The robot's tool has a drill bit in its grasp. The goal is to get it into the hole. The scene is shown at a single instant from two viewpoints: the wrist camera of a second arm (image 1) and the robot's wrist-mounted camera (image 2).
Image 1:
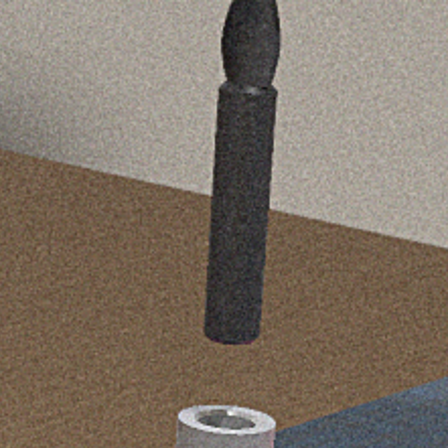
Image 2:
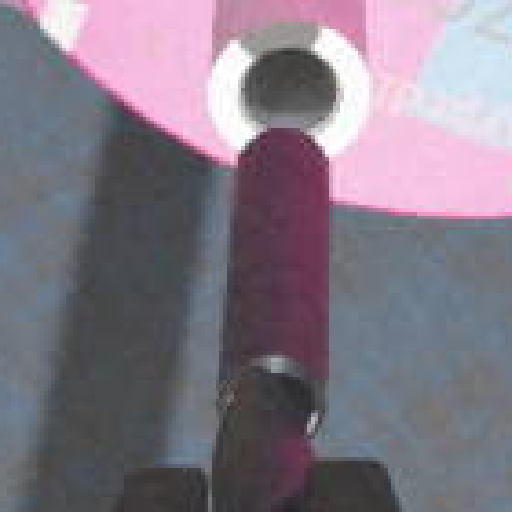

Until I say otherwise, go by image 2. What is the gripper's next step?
It's lined up and straight, so slide it straight in.
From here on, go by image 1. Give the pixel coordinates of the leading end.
(231, 339)
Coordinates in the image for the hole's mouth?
(226, 419)
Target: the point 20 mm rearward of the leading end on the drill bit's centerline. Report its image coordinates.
(242, 167)
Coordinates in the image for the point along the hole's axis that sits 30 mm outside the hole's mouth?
(249, 165)
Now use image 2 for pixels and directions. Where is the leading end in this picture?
(283, 165)
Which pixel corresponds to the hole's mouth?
(289, 94)
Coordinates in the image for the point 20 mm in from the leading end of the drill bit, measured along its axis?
(275, 325)
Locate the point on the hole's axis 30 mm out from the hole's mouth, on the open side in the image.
(291, 320)
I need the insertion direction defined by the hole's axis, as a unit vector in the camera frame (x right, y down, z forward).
[-0.05, -0.27, 0.96]
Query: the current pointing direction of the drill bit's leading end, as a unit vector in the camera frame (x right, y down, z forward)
[-0.03, -0.28, 0.96]
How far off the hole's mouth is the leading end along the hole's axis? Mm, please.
10 mm
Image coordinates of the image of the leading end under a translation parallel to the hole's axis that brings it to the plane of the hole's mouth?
(283, 98)
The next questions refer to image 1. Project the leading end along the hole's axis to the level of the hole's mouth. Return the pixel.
(224, 420)
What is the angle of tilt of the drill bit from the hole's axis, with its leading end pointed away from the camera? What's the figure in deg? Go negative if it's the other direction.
1
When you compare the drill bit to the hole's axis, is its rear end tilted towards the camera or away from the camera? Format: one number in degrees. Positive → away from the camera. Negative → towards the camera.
-1
